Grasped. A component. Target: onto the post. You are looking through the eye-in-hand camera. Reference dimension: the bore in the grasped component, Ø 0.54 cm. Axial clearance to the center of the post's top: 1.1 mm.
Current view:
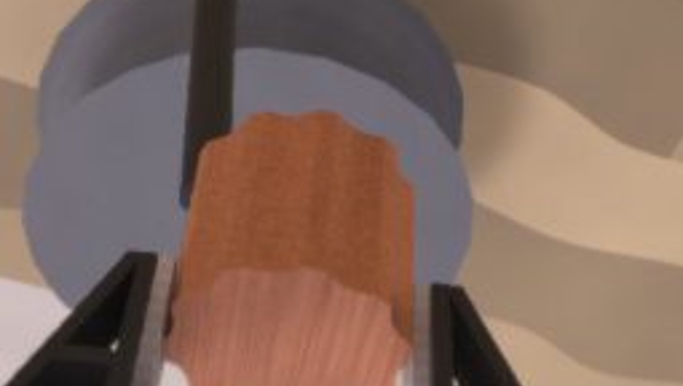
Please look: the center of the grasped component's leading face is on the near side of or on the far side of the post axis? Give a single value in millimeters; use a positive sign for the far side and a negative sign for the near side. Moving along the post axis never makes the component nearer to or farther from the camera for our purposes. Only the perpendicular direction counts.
-1.9
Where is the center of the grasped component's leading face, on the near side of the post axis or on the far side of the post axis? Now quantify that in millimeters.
1.9 mm to the near side
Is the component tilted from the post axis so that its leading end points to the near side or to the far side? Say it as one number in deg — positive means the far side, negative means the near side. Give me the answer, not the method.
-1
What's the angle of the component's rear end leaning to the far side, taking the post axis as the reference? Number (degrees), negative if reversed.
1
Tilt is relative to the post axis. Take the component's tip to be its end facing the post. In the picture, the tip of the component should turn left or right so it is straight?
left
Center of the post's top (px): (204,199)
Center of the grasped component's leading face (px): (301,194)
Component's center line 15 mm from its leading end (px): (289,307)
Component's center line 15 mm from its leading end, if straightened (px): (304,306)
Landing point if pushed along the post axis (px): (301,186)
